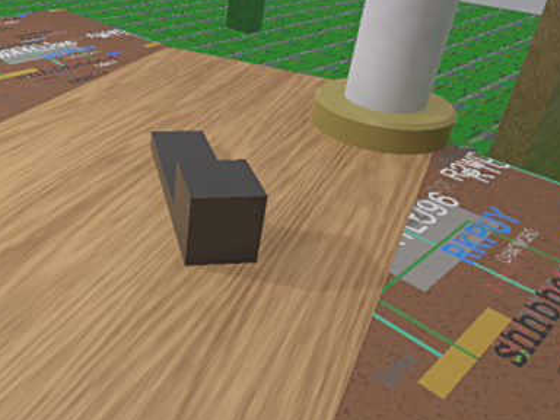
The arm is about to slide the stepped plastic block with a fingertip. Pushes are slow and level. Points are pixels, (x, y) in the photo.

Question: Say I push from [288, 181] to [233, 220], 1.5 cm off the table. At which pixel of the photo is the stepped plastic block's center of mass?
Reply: [202, 191]

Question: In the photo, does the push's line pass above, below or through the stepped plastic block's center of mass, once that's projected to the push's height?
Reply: Below it

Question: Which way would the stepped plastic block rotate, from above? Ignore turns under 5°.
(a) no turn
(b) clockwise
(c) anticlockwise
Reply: b
